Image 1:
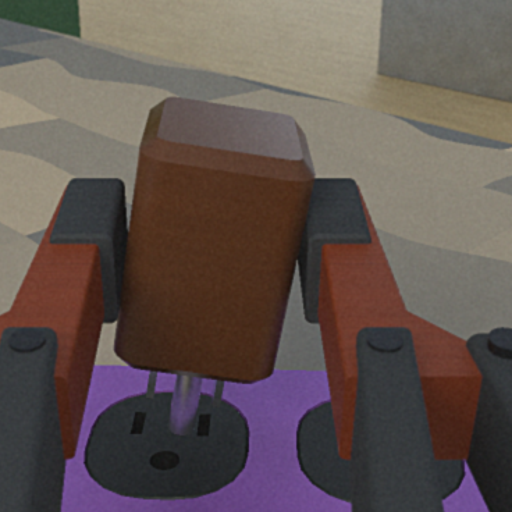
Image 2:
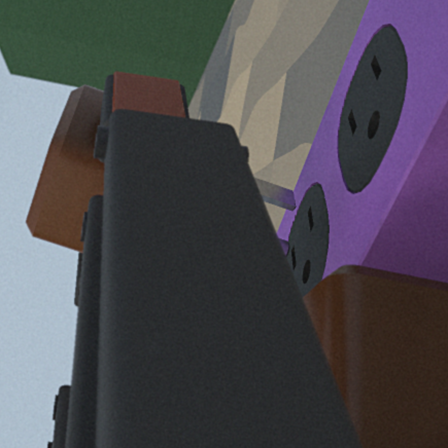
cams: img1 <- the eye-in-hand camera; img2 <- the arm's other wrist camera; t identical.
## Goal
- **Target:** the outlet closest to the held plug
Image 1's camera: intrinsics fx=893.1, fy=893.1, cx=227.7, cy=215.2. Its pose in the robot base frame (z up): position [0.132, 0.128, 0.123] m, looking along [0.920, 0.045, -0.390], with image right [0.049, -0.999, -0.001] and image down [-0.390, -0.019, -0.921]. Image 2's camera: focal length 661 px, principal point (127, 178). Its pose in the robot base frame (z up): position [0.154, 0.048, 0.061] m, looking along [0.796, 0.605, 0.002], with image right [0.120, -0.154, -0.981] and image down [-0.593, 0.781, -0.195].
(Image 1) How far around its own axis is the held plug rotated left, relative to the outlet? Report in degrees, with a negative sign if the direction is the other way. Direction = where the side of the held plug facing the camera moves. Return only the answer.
-3
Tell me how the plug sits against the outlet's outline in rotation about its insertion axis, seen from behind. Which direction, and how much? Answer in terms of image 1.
Counterclockwise, 3 degrees
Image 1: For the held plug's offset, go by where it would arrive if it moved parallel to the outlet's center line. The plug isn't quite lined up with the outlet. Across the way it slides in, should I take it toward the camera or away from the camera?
toward
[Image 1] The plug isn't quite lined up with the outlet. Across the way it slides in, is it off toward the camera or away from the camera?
away
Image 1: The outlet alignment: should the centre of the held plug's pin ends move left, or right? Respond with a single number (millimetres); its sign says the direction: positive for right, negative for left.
-2.7
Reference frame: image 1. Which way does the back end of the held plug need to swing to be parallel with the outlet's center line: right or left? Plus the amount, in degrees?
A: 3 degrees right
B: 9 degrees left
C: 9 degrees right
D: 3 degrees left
B
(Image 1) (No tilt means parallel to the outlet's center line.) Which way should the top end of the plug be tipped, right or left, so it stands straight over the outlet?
It should be tipped left.
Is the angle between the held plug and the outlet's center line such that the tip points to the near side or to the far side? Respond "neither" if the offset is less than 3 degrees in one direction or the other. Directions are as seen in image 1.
neither
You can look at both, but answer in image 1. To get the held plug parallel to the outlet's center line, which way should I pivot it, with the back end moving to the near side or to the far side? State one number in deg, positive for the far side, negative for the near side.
1
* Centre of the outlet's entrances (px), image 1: (168, 440)
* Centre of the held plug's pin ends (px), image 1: (182, 410)
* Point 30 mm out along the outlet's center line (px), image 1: (163, 299)
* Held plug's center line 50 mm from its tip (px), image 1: (224, 162)
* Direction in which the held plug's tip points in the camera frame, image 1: [-0.16, 0.91, 0.39]
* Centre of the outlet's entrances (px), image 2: (303, 253)
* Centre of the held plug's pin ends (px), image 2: (283, 235)
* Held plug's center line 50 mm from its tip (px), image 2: (76, 164)
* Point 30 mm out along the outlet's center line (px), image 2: (175, 228)
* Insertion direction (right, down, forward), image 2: [0.98, 0.19, 0.00]
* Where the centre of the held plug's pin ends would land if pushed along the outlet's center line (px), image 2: (306, 239)
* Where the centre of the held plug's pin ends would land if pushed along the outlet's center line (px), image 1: (182, 433)
